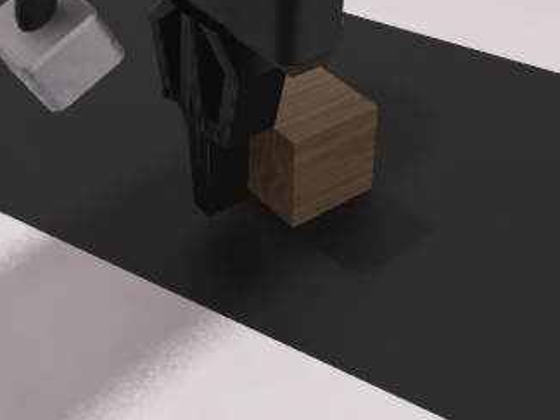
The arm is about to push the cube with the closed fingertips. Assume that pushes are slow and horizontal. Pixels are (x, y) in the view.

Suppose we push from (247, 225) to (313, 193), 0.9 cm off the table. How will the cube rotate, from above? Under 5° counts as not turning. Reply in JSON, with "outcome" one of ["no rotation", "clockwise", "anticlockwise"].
{"outcome": "anticlockwise"}

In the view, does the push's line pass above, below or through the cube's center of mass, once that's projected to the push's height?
Below it

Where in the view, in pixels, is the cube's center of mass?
(302, 141)

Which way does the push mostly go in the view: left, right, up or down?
right
